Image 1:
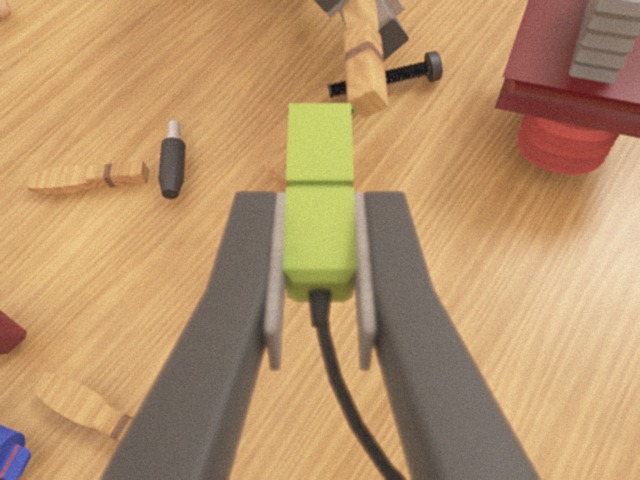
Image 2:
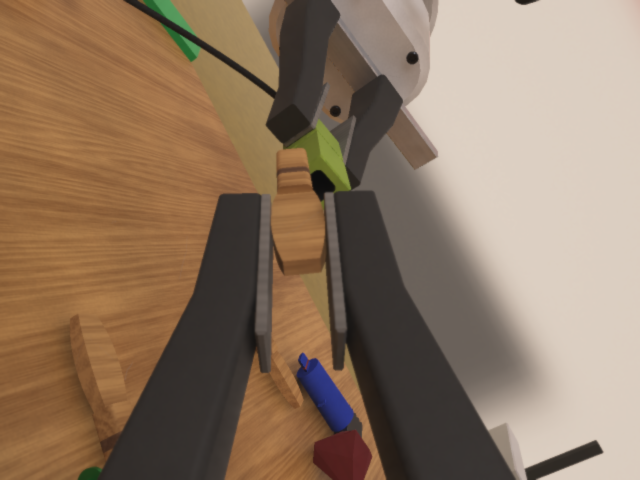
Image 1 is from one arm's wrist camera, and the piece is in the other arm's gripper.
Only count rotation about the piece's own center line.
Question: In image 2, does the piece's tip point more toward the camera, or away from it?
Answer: away
